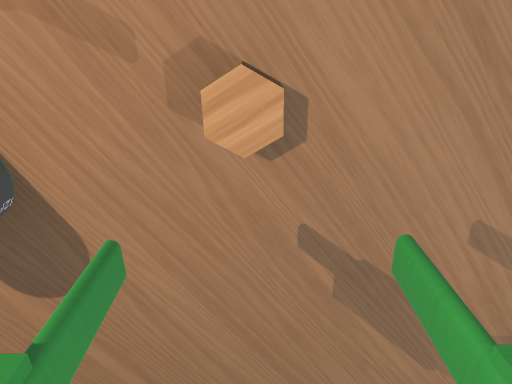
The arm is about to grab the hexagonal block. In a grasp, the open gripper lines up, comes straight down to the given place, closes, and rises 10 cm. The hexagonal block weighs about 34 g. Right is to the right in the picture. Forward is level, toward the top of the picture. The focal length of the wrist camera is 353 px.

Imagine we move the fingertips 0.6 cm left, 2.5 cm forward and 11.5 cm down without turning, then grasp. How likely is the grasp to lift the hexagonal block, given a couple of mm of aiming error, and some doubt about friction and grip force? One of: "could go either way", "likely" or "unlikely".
likely

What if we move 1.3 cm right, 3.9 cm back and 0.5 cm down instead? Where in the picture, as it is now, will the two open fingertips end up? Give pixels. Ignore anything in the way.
(176, 331) and (405, 326)

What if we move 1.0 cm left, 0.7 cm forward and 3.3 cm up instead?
(39, 308) and (402, 301)

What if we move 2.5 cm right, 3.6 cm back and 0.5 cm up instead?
(199, 346) and (446, 342)

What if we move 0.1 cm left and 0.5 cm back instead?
(125, 270) and (388, 265)

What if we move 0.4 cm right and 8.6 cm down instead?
(182, 172) and (346, 169)

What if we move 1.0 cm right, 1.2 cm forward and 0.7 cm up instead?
(145, 240) and (437, 234)

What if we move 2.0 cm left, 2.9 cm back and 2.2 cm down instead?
(105, 285) and (318, 281)
